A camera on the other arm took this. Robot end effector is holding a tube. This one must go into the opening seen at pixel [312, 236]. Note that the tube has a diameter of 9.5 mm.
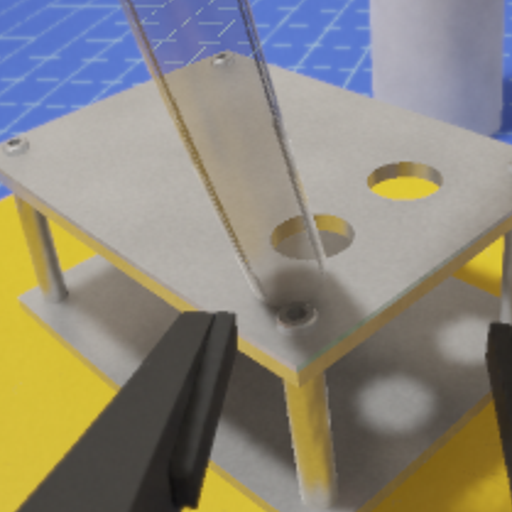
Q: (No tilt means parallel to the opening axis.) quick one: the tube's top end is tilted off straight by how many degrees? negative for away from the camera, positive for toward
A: +26°

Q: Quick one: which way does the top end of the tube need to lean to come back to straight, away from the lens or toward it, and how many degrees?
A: Away from the lens, 26°

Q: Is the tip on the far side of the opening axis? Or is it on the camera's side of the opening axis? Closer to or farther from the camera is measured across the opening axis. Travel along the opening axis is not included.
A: Camera's side

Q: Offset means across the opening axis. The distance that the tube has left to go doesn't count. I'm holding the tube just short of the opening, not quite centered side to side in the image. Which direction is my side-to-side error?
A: Leftward.

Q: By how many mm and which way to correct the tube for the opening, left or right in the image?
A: 3.4 mm right

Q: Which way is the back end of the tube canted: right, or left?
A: It's canted left.

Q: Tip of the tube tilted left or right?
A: Right

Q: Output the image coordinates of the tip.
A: (288, 271)

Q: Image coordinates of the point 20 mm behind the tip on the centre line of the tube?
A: (249, 174)

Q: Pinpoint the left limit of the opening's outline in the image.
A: (270, 240)

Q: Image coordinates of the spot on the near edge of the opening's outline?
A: (315, 259)

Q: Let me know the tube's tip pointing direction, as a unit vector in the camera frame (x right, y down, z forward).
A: [0.06, 0.57, 0.82]

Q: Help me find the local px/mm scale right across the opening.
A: 7.8

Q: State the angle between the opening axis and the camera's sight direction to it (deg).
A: 57

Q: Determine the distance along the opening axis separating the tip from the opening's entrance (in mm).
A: 2.3

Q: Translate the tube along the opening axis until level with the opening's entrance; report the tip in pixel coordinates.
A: (289, 286)
